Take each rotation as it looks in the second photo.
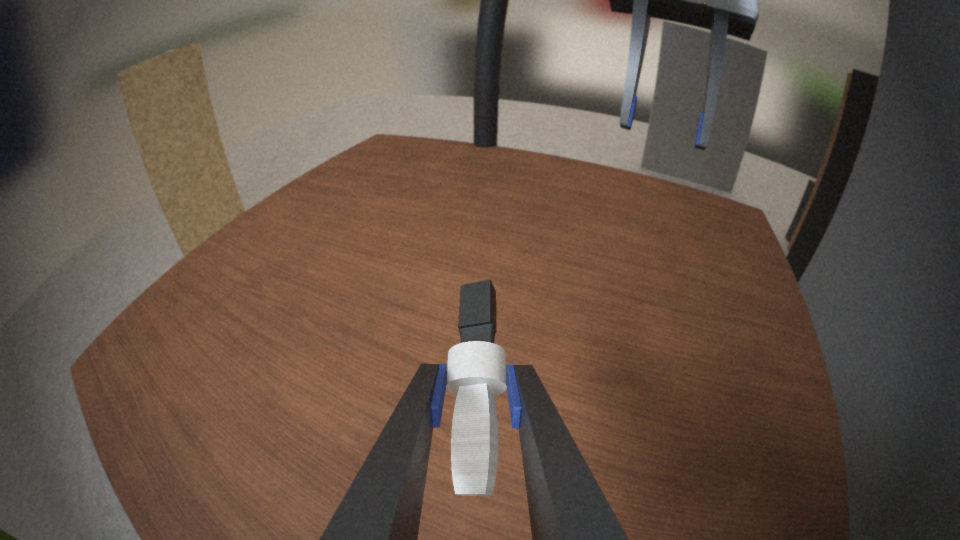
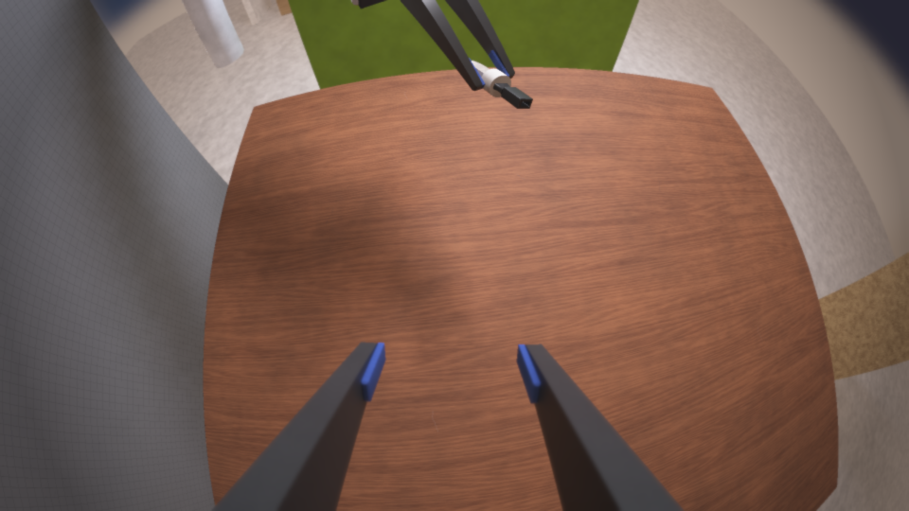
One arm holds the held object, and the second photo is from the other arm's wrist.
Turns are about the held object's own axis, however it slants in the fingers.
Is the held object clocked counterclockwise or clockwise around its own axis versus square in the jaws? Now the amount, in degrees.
clockwise, 19 degrees

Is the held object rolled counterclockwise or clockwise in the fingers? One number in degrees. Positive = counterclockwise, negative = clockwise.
-19

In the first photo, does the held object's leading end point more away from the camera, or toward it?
away
